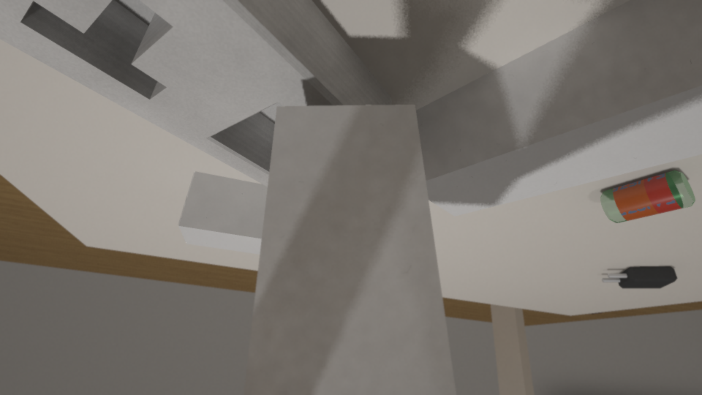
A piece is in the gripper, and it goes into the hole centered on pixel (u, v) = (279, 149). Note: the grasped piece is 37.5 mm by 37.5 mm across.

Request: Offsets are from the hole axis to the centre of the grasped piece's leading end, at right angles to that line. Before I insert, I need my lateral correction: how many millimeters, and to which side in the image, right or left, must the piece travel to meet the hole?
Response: 23 mm, left
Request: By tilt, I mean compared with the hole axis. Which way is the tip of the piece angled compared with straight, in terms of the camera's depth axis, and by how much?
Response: Away from the camera, 4°
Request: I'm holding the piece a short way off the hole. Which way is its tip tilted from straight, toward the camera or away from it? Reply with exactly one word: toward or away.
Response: away
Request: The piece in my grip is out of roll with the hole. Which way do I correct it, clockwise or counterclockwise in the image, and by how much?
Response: Counterclockwise, by 35°.
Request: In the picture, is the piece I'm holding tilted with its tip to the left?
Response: Yes
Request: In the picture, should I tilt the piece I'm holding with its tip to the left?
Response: No
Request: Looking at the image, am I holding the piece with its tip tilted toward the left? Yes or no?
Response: Yes
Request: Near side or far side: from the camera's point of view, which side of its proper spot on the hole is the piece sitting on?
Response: Near side
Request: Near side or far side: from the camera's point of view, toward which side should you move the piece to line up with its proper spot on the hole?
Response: Far side
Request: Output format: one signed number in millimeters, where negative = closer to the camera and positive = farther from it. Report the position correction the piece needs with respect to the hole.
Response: 28
